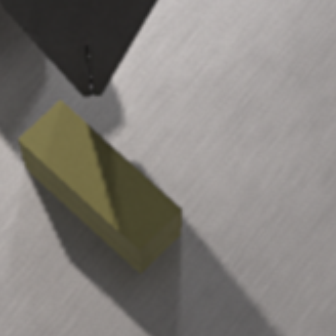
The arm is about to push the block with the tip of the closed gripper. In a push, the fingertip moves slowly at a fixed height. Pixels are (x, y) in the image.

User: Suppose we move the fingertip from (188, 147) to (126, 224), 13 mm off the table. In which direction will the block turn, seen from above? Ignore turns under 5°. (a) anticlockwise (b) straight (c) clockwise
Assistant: c
